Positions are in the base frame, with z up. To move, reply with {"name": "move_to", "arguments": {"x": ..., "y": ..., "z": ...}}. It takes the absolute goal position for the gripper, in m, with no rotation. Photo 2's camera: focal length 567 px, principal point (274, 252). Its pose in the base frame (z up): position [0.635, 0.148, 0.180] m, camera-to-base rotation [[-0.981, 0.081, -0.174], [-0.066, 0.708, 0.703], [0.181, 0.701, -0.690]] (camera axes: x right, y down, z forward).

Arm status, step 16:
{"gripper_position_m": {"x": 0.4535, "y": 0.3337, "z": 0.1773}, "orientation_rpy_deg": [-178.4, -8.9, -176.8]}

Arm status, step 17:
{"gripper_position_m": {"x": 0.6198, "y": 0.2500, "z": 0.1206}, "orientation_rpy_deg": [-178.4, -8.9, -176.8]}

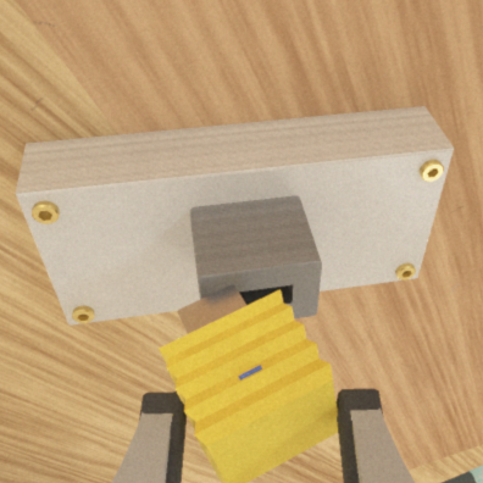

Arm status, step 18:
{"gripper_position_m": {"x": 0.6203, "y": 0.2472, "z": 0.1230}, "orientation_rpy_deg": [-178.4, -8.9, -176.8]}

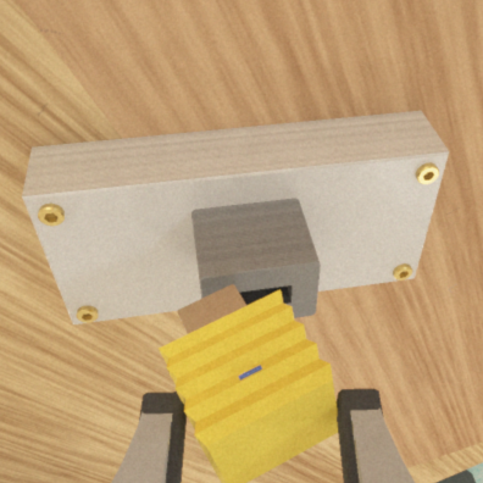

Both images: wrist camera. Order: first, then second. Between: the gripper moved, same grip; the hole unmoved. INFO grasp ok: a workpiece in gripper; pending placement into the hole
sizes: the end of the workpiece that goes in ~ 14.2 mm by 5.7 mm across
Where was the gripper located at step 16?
{"x": 0.4535, "y": 0.3337, "z": 0.1773}
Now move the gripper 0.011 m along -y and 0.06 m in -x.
{"name": "move_to", "arguments": {"x": 0.5603, "y": 0.2362, "z": 0.1230}}
